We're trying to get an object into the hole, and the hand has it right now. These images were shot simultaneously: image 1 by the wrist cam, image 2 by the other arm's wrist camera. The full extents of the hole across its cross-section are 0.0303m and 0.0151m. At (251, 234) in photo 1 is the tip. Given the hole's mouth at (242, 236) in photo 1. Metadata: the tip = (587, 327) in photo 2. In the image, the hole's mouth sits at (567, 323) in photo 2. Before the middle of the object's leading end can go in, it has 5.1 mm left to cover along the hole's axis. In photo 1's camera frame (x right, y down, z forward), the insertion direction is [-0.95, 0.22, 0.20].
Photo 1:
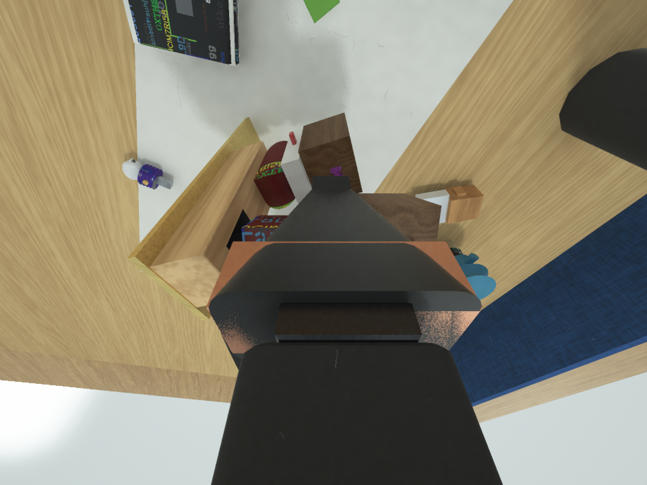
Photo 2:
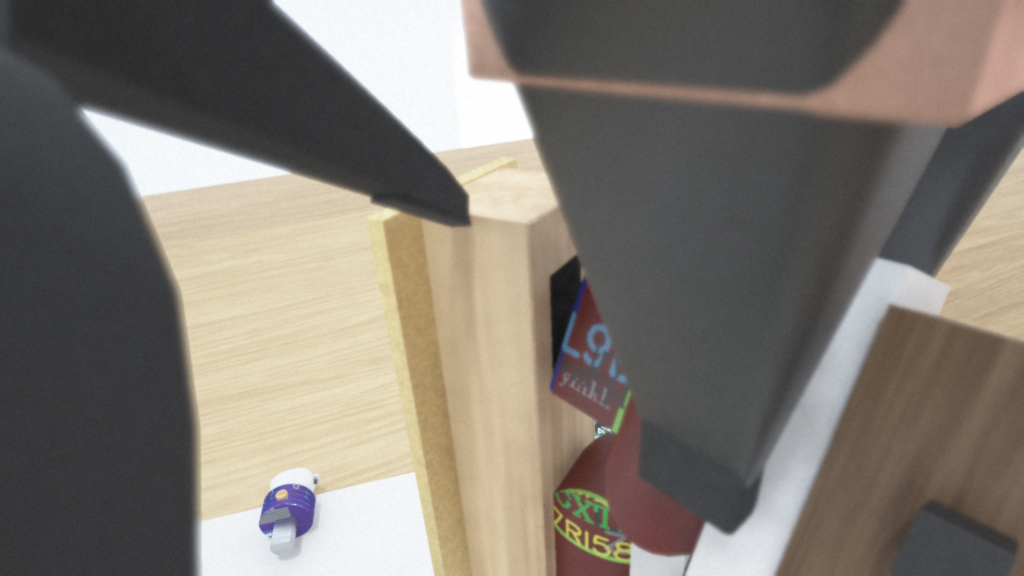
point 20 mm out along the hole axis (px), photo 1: (277, 227)
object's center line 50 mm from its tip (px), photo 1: (346, 234)
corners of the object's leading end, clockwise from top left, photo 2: (587, 263), (624, 269), (587, 383), (549, 386)
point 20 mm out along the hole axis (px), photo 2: (652, 344)
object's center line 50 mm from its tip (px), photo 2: (819, 439)
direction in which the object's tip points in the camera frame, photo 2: [-0.65, -0.32, 0.69]
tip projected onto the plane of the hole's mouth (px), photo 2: (567, 322)
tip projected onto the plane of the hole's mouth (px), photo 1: (242, 236)
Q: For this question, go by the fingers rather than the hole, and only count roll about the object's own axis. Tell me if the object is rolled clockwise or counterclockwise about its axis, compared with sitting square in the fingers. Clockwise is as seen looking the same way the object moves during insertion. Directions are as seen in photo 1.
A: clockwise
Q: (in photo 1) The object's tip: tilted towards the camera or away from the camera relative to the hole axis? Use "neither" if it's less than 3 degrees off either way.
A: towards
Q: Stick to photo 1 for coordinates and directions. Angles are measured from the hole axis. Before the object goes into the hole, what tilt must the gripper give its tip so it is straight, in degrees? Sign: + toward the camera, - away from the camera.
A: -11°
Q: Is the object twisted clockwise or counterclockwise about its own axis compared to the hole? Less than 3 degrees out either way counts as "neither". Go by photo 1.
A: clockwise
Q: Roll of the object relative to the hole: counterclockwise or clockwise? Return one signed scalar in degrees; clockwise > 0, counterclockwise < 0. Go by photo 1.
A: +25
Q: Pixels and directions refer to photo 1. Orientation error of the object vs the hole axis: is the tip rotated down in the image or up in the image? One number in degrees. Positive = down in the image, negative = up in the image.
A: -14
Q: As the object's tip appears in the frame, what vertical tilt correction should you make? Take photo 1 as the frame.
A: Tip tilted down
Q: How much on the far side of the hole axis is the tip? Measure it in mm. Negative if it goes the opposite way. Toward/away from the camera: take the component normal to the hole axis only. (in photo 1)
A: -0.3
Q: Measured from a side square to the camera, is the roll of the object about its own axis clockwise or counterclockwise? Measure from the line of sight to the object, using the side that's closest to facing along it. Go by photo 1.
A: counterclockwise
